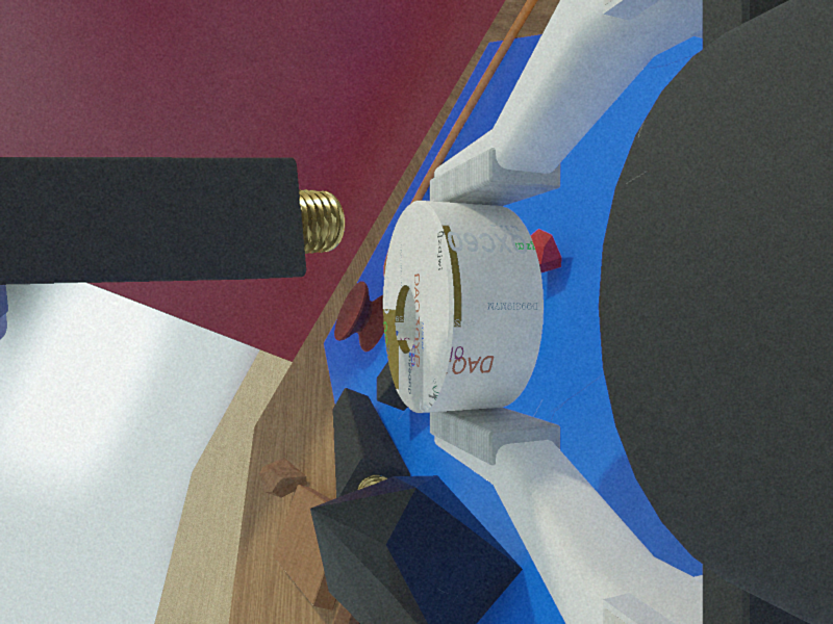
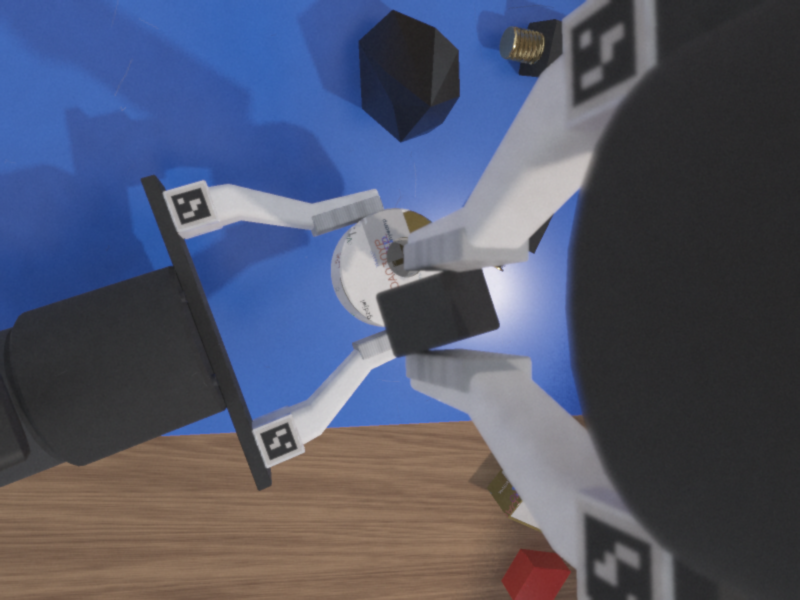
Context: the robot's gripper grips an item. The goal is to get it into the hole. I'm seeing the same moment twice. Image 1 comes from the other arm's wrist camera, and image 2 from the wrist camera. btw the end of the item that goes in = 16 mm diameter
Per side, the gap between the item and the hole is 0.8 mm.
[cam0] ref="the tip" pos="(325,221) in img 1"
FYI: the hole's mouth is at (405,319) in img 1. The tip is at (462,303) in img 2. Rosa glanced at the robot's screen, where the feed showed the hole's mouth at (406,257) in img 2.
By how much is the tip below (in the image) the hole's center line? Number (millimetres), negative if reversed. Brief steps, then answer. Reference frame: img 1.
Tip at (325,221), hole at (405,319)
Gap along the axis ≈ 18.4 mm
Pushed straight in, it lands at (394,225)
Its miss has a component of 93.9 px toward the top of the picture
Scale that way ≈ 3.82 px/mm
Offset = 93.9 / 3.82 = 24.6 mm
Final answer: -24.6
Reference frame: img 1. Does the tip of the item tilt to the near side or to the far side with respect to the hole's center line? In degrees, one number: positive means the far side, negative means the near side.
30
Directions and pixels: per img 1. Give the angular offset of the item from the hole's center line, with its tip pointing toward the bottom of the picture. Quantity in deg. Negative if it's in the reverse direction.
-5
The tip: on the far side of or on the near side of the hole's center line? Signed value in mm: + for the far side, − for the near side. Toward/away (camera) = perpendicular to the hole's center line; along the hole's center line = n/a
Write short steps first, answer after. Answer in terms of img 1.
Img 1: tip at (325,221), hole at (405,319)
Img 2: tip at (462,303), hole at (406,257)
Let g be the gap along the axis, d the offset away from img 1's camera, and s the offset downward in img 1
s ≈ -24.5 mm
In img 1 it looks 20.4 mm out along the axis: 0.95 g + 0.3 d + 0.03 s = 20.4
In img 2 it looks 15.5 mm out along the axis: 0.33 g + 0.94 d + 0.06 s = 15.5
Solving: g = 18.6 mm, d = 11.5 mm
Final answer: 11.5
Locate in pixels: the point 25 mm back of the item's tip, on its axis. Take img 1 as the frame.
(240,222)
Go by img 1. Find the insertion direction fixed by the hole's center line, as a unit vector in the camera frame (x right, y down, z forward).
[0.95, 0.00, 0.32]
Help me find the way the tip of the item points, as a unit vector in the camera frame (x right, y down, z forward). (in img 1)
[0.65, -0.12, 0.75]
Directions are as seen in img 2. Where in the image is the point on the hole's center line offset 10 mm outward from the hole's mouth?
(413,254)
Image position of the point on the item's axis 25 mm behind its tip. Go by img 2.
(454,305)
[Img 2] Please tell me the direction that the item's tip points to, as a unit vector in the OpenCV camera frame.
[0.22, -0.02, 0.97]
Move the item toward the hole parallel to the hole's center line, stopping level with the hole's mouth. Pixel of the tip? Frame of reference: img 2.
(444,304)
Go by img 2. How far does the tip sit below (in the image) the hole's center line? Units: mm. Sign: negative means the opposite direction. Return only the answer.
23.4
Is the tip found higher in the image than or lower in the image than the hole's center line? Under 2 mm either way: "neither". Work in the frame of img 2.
lower
